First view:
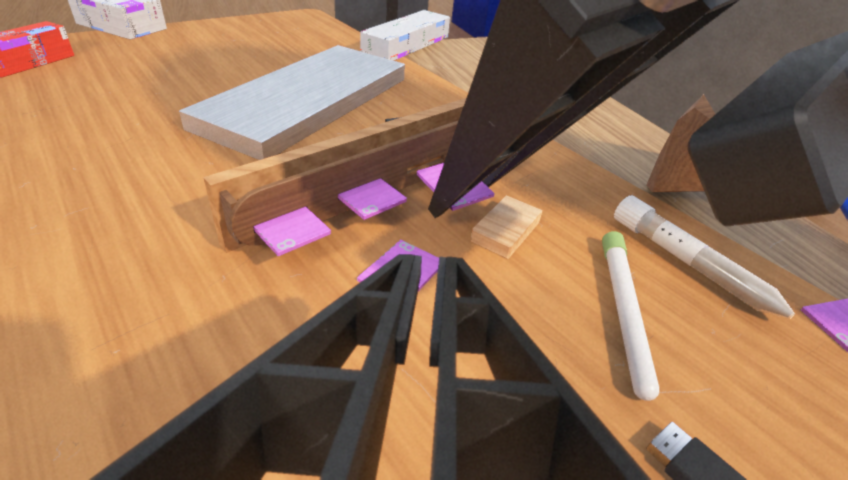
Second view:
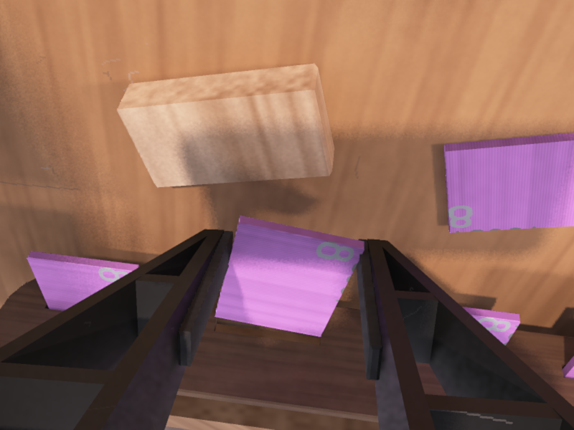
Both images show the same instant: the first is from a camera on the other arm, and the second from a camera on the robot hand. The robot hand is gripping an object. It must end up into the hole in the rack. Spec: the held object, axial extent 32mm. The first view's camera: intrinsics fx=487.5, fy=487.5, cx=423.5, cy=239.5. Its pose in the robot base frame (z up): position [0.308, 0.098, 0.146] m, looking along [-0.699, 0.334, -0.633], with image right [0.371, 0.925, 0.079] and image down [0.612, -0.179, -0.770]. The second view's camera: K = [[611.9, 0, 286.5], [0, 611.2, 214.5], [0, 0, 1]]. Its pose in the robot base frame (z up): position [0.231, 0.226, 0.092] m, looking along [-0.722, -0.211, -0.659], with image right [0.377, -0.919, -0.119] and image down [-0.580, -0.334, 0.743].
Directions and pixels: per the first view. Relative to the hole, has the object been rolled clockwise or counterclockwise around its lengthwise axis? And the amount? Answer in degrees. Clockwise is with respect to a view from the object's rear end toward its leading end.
Counterclockwise, 2 deg

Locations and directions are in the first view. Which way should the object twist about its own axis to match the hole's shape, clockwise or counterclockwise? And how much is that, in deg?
Clockwise, 2 deg

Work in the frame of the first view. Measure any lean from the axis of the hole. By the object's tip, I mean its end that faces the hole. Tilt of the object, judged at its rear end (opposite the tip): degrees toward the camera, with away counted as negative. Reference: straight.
6°

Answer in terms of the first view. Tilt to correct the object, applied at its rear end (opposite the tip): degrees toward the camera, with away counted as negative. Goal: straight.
-6°

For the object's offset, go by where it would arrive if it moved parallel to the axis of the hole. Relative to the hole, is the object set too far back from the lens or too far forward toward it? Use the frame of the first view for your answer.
Too far forward toward the lens, 2.0 mm.

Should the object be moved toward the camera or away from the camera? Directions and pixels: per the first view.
away from the camera

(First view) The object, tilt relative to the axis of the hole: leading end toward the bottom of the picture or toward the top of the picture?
Up

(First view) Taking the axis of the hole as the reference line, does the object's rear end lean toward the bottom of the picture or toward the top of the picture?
Down

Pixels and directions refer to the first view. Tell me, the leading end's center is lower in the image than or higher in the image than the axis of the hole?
Higher

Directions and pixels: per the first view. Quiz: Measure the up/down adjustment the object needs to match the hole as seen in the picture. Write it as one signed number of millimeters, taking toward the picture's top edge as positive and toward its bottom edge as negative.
-2.0 mm

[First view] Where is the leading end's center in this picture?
(437, 166)

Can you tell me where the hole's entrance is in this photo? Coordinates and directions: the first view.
(426, 164)

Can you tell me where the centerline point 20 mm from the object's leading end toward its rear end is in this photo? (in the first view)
(459, 188)

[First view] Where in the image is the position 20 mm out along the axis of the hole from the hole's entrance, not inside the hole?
(452, 181)

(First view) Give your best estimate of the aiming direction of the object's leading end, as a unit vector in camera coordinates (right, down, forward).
[-0.52, -0.61, 0.60]

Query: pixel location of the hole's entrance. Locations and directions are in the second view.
(267, 331)

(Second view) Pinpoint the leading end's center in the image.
(268, 323)

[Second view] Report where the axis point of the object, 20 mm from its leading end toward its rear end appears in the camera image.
(288, 270)

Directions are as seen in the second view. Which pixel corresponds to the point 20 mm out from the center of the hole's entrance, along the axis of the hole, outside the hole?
(270, 283)

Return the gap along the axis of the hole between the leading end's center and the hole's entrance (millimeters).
8.4 mm

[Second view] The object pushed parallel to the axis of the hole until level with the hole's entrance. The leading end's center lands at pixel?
(267, 342)

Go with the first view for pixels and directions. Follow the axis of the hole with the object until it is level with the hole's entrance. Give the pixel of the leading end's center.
(426, 159)

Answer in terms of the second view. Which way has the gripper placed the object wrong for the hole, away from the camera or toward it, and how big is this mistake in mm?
Toward the camera, 2.8 mm.
